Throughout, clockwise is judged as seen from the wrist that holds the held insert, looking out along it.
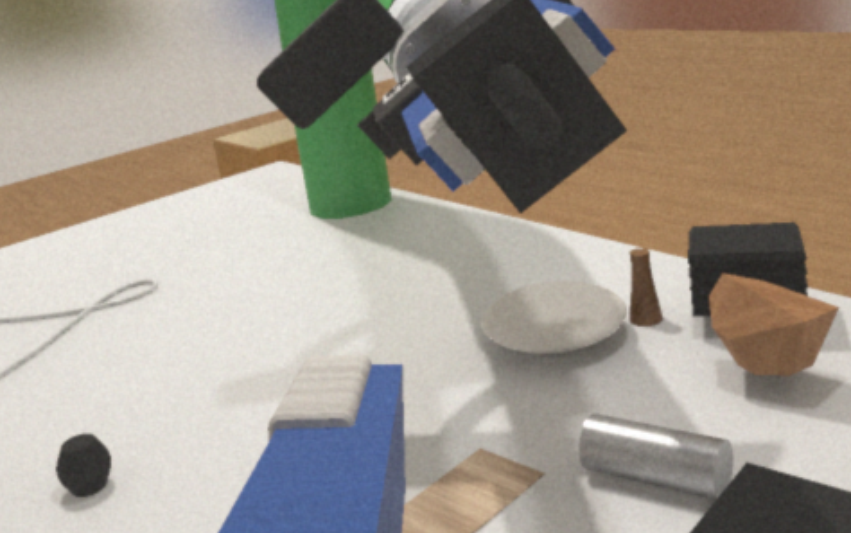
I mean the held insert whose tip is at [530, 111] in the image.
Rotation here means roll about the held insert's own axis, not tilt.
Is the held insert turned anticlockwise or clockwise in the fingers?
anticlockwise
